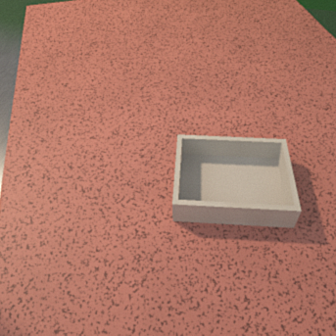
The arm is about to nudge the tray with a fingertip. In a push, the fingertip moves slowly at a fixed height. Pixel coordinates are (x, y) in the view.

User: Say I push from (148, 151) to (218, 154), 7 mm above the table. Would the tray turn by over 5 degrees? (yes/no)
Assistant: yes
